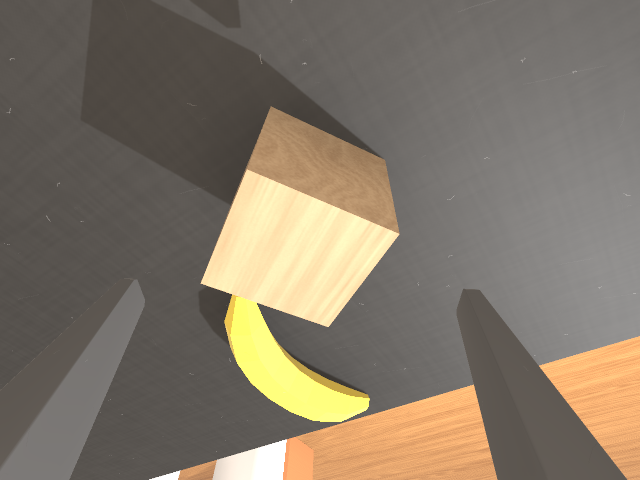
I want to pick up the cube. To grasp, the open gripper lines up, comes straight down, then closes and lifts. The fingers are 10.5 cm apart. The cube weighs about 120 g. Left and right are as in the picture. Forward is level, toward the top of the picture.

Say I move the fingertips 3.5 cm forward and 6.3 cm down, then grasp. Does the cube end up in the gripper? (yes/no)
no

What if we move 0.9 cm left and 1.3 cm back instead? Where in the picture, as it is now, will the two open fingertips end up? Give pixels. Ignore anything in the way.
[127, 315] and [425, 325]

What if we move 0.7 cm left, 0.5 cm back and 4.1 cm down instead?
[164, 228] and [416, 235]
